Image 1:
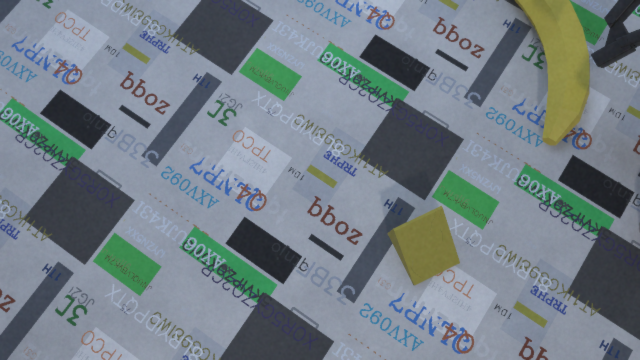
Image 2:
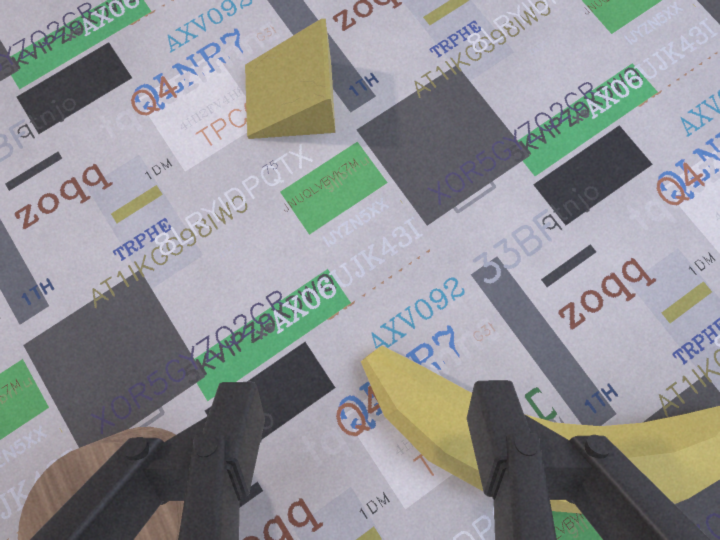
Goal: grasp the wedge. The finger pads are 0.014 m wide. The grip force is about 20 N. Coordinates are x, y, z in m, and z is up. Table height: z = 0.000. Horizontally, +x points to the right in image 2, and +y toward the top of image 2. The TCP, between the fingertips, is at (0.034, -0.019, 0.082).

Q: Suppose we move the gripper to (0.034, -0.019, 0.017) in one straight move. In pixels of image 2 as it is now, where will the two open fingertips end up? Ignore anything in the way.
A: (300, 378) and (430, 377)

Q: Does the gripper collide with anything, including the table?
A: Yes
